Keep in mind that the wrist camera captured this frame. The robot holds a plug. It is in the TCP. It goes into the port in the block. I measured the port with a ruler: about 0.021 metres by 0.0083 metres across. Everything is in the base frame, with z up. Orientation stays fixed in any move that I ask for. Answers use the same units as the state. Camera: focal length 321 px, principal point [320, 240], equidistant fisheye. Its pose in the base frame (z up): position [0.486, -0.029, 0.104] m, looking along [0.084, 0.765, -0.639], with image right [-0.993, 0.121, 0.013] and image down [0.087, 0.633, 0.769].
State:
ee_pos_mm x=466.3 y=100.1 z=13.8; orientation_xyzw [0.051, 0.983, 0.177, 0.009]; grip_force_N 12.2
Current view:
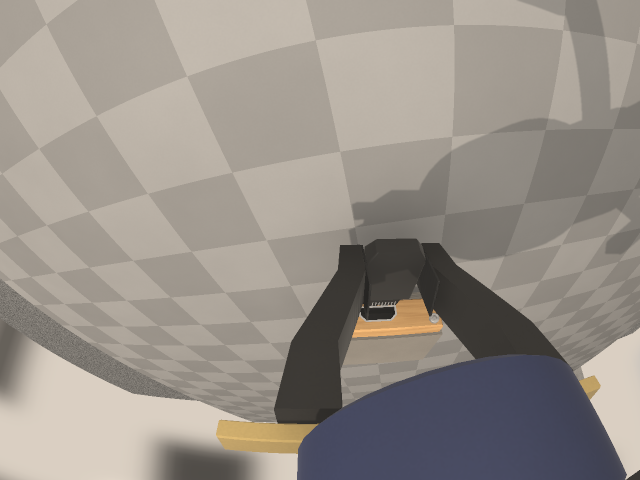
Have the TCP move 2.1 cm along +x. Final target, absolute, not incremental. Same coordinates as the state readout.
x=487.3 y=100.1 z=13.8
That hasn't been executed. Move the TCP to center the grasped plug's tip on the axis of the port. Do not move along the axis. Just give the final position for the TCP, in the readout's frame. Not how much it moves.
x=466.2 y=100.1 z=13.8
